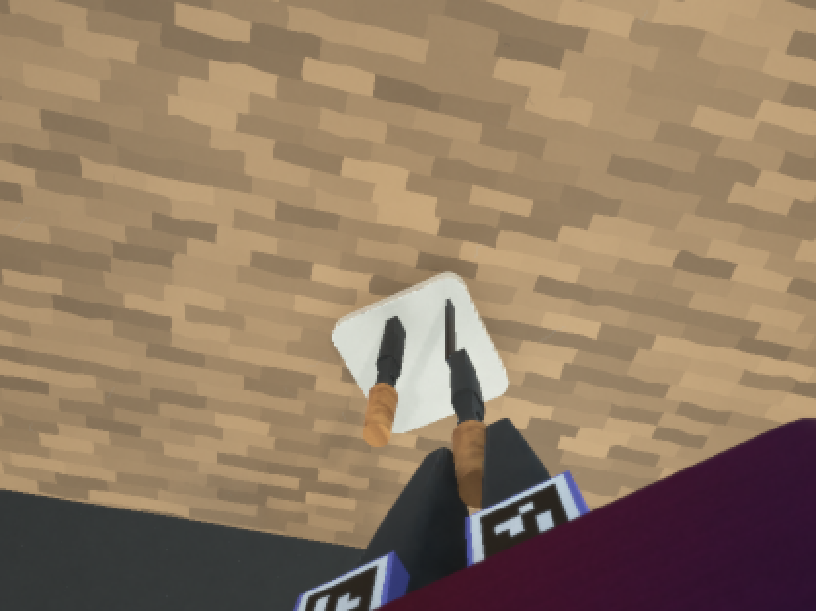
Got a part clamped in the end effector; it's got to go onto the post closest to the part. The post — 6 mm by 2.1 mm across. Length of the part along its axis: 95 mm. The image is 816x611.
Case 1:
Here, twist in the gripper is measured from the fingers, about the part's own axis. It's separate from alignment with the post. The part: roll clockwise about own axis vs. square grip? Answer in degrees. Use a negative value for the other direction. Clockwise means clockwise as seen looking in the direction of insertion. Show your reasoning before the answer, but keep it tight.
Across its leading end, its midline runs from (455, 366) to (470, 358)
Square in the fingers, that would run from (455, 366) to (470, 358)
So it's rolled about 0°
Final answer: 0
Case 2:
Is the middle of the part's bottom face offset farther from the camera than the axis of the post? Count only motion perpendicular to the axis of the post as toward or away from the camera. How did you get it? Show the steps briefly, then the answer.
Leading end at (462, 362), post at (450, 365)
Gap along the axis ≈ 2.0 mm
Pushed straight on, it lands at (462, 360)
Its miss has a component of 5.4 px closer to the camera
Scale that way ≈ 2.24 px/mm
Offset = 5.4 / 2.24 = 2.4 mm
Final answer: no
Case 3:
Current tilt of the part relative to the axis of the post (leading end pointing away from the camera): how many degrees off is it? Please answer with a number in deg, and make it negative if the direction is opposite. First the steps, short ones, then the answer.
If it were straight, the part would be seen about 28° from end-on
It's seen about 19° from end-on
Its back end leans 28 - 19 = 9° closer to the camera, so its leading end points farther from the camera
Final answer: +9
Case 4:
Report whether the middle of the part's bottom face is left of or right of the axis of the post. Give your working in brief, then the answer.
Leading end at (462, 362), post at (450, 365)
Gap along the axis ≈ 2.0 mm
Pushed straight on, it lands at (462, 360)
Its miss has a component of 11.8 px right
Scale that way ≈ 2.53 px/mm
Offset = 11.8 / 2.53 = 4.7 mm
Final answer: right
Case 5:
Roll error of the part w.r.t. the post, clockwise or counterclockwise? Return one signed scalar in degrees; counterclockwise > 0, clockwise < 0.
+3
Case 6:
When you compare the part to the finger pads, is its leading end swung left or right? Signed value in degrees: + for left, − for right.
0
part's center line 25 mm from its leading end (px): (465, 385)
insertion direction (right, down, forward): [0.01, -0.46, 0.89]
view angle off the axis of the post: 28°
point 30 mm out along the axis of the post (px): (451, 406)
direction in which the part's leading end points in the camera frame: [-0.01, -0.31, 0.95]
